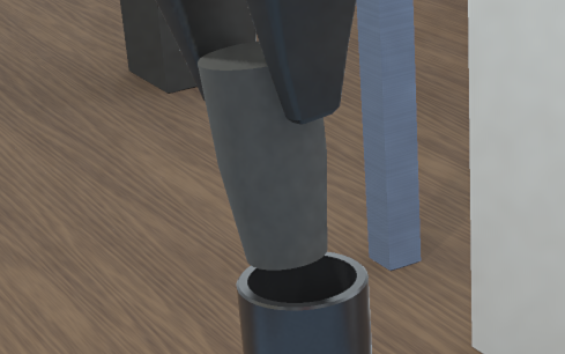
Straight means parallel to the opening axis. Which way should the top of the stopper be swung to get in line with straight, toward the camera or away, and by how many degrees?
Toward the camera, 4°
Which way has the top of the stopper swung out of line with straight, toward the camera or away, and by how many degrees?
Away from the camera, 4°
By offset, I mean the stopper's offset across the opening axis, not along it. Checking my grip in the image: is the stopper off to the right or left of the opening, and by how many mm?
Left, 2.2 mm
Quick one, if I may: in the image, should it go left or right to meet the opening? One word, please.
right
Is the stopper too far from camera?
Yes
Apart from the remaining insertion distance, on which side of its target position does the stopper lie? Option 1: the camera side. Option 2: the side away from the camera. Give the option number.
2
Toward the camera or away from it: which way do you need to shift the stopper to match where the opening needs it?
Toward
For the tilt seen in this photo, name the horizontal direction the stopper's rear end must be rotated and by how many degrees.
Right, 4°
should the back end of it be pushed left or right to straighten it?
right
